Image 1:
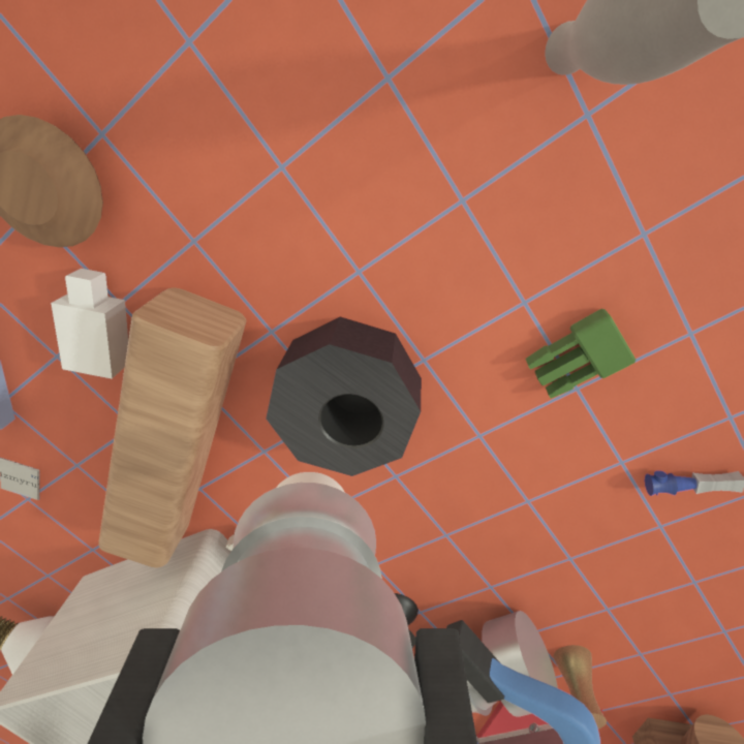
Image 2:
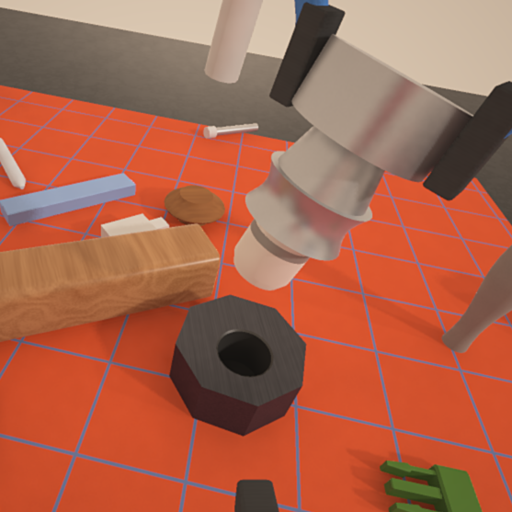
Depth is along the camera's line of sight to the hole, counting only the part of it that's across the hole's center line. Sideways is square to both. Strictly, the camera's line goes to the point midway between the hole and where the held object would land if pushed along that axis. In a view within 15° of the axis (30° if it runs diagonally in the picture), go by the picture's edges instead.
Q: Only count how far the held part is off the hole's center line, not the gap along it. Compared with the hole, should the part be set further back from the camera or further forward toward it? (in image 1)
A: Further forward
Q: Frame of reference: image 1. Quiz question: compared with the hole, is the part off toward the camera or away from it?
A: Away from it
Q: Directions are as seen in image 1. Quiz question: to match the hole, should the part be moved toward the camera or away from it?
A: Toward it
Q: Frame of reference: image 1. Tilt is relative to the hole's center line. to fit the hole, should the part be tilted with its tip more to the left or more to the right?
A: right
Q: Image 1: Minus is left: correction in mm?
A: 7 mm
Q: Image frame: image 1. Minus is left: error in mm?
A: -7 mm
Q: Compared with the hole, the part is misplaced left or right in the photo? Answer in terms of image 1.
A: Left
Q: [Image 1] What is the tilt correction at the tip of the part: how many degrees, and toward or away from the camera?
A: 17° toward the camera
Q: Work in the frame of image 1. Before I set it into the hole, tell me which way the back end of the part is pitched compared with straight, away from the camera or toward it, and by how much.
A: Toward the camera by 17°
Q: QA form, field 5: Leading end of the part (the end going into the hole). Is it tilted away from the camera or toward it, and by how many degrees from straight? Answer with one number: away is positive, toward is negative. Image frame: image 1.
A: 17°
